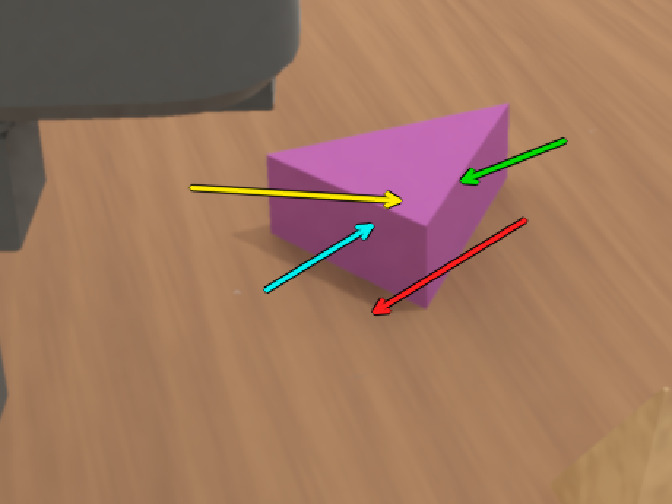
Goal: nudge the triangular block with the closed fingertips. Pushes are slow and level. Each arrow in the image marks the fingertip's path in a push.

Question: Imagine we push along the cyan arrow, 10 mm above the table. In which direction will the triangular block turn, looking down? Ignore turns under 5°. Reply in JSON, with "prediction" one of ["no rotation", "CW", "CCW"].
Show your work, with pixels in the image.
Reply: The push goes from [266, 289] to [370, 226].
In the image, it goes mostly right.
The center of mass is at [403, 197]. Projected to the push's height, it's at [403, 205].
The push's line passes through the center of mass.
Pushing right, through the center of mass, slides it with almost no turn.
Answer: {"prediction": "no rotation"}
